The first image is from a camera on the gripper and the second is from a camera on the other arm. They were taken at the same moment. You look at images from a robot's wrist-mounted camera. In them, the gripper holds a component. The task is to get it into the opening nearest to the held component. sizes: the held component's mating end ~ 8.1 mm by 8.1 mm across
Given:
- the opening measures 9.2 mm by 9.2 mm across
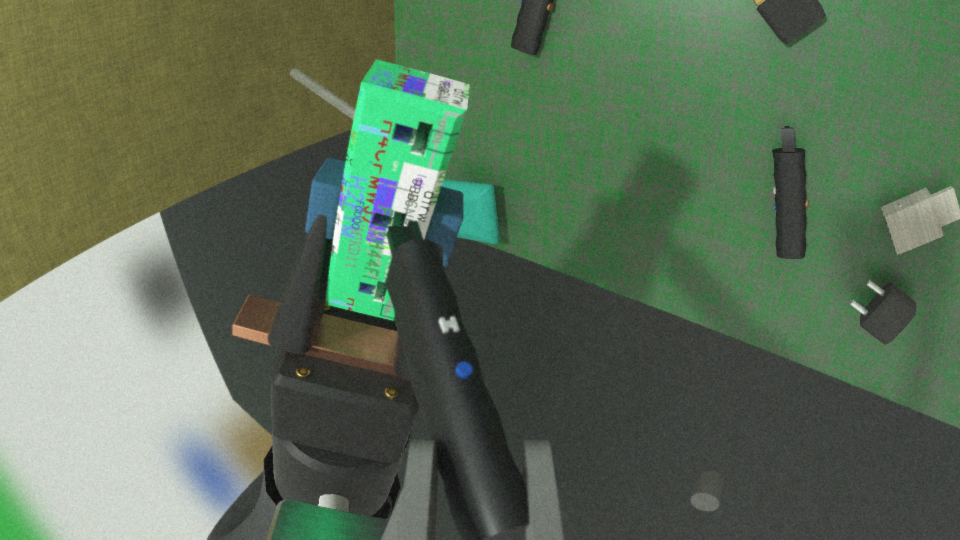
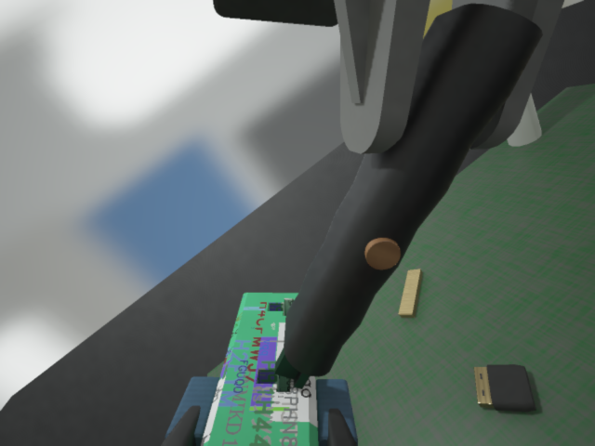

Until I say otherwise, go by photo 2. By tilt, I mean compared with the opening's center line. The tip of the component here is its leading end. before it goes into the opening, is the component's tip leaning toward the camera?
no
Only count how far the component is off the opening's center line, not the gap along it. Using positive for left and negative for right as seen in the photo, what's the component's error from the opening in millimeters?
-3.9 mm
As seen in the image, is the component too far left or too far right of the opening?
Too far right
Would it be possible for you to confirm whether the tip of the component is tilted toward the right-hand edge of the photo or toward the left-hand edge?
It is tilted toward the left-hand edge.
